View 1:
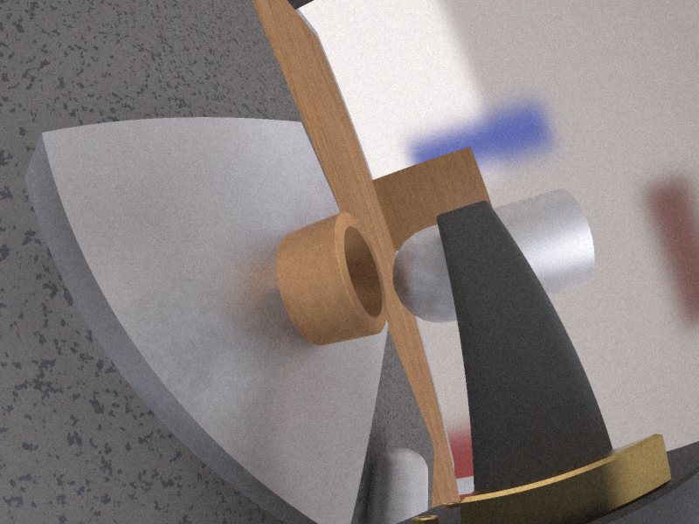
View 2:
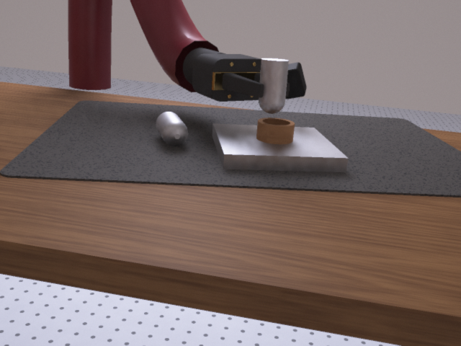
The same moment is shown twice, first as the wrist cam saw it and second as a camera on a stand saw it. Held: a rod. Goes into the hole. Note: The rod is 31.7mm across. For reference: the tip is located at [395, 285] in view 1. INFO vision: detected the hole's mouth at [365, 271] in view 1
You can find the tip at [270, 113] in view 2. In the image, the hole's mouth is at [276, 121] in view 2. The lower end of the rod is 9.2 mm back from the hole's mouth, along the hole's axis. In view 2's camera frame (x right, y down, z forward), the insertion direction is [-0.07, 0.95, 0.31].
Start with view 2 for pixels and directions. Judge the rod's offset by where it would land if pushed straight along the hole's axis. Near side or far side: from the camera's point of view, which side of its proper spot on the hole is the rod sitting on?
Far side
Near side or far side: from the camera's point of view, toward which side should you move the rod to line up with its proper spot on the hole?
Near side
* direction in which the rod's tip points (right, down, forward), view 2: [-0.06, 0.96, 0.28]
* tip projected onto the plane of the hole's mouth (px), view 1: [370, 292]
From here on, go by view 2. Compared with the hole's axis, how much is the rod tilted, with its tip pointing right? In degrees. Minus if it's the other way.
1
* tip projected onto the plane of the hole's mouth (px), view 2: [270, 120]
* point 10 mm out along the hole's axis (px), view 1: [392, 263]
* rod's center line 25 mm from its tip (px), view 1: [467, 266]
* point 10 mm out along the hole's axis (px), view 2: [277, 113]
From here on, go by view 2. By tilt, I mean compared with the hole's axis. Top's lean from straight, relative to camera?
2° away from the camera.
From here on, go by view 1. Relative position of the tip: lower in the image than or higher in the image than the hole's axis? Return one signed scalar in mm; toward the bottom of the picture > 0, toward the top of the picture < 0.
8
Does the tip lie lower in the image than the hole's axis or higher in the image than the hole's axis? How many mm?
8 mm lower
